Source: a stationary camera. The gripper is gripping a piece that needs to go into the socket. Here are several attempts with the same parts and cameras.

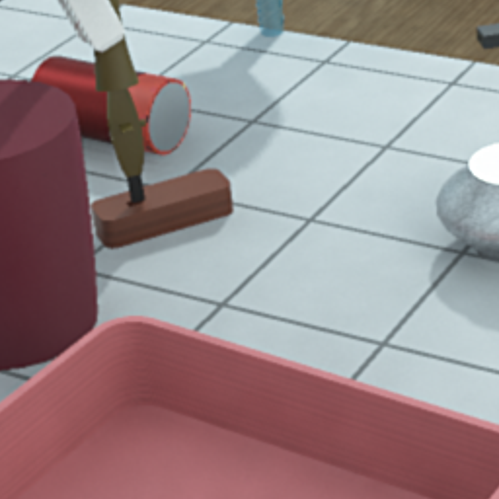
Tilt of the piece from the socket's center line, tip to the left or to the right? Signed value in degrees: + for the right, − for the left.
2
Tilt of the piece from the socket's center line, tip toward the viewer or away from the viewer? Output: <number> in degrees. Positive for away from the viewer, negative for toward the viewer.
-8
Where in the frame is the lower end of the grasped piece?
[138, 200]
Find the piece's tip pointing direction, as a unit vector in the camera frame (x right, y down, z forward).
[0.12, 0.93, 0.35]

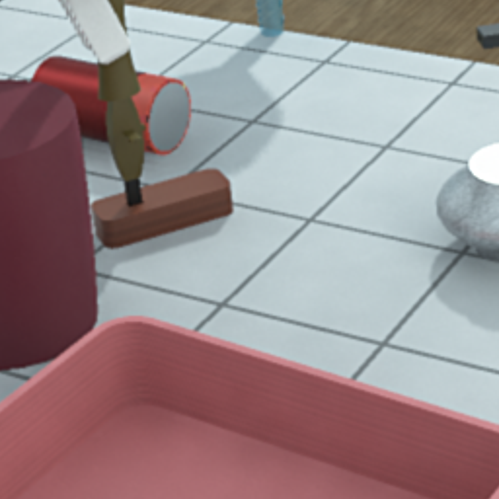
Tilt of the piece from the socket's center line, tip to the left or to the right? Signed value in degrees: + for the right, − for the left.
0
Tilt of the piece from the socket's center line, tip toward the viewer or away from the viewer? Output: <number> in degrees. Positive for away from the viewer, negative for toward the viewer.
0
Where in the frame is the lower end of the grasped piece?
[134, 202]
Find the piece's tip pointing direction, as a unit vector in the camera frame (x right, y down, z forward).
[0.05, 0.88, 0.47]

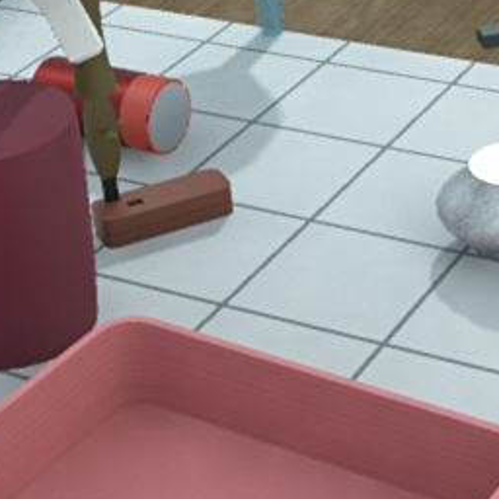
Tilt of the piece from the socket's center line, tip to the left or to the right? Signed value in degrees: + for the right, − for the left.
0
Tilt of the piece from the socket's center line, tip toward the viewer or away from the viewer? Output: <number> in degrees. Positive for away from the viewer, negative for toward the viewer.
0
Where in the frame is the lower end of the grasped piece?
[111, 200]
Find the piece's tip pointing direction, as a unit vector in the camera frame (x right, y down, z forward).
[0.05, 0.88, 0.47]

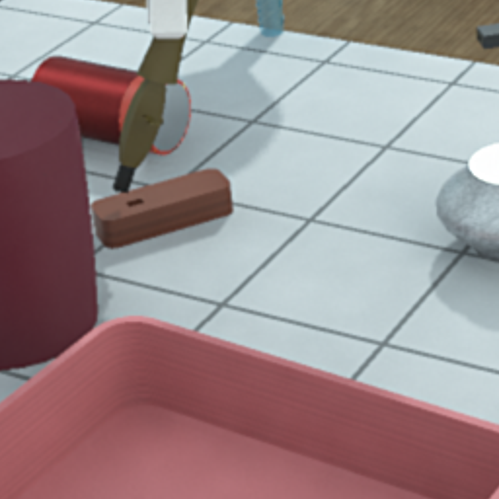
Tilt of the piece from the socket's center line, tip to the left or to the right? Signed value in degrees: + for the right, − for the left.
-25
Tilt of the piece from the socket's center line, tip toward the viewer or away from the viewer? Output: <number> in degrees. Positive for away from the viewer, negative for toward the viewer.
-9
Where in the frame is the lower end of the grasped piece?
[120, 190]
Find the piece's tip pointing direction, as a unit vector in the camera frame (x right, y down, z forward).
[-0.33, 0.91, 0.24]

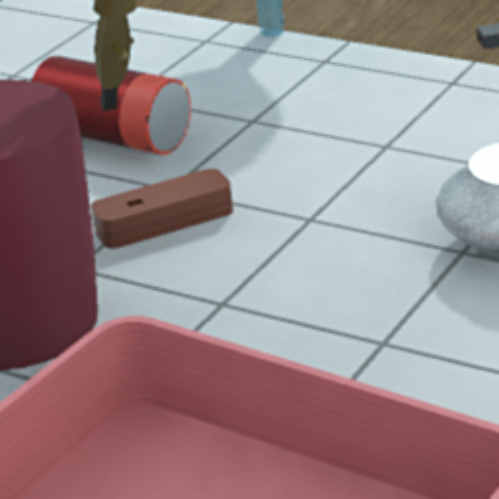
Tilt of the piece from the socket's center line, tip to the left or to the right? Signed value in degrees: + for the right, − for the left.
-9
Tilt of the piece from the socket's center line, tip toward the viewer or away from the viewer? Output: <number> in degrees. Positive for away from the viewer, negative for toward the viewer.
14
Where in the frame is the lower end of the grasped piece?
[108, 107]
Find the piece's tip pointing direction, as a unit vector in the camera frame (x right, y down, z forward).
[-0.15, 0.75, 0.64]

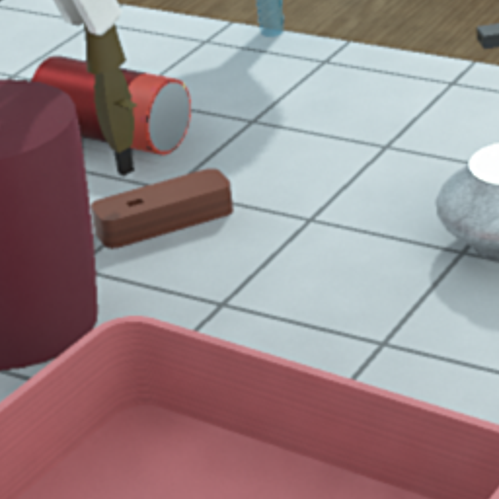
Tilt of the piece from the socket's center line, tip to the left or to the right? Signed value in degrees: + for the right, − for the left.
2
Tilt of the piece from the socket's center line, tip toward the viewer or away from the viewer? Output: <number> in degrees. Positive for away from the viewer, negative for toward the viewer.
2
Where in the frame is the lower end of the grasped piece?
[126, 172]
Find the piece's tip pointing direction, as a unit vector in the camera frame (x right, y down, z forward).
[0.08, 0.86, 0.50]

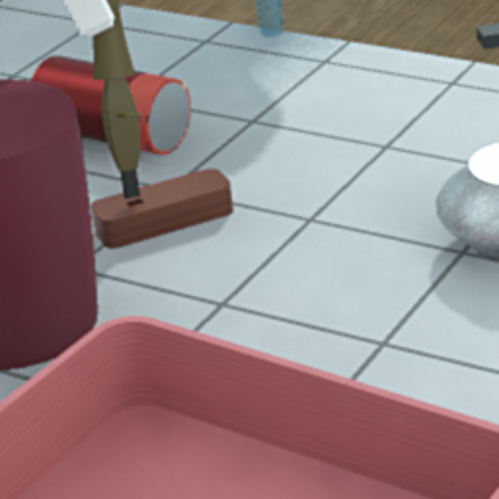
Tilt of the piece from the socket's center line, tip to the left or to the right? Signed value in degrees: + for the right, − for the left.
0
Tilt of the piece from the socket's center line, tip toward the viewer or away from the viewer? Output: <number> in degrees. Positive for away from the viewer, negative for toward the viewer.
-20
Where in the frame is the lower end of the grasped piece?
[132, 197]
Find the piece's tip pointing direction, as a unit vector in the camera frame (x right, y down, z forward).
[0.12, 0.98, 0.15]

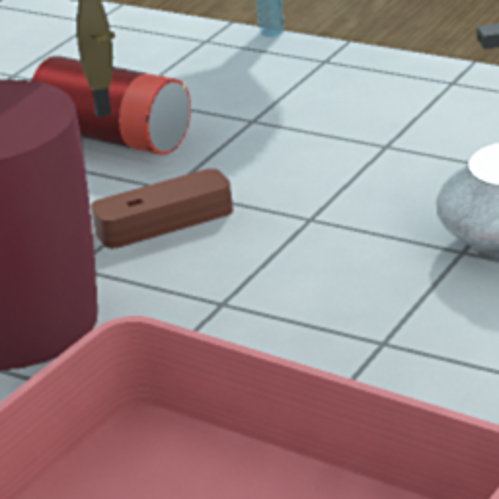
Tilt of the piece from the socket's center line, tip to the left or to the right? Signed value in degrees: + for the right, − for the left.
-1
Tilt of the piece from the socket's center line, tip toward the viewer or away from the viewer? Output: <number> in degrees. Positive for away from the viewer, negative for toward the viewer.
-8
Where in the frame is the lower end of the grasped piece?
[103, 114]
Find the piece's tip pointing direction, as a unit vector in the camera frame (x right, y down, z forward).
[0.06, 0.94, 0.34]
